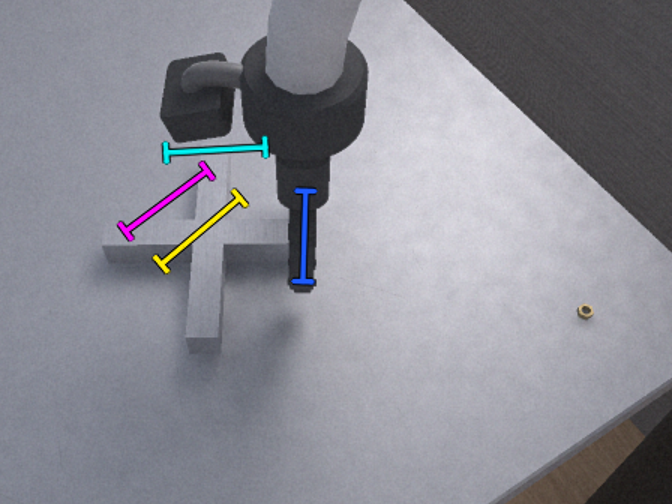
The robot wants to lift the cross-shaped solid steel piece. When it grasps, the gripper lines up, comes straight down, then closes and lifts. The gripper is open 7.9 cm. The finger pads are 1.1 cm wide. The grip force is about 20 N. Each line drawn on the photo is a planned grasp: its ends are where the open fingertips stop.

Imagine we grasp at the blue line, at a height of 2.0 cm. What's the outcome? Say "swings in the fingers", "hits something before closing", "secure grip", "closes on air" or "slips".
swings in the fingers
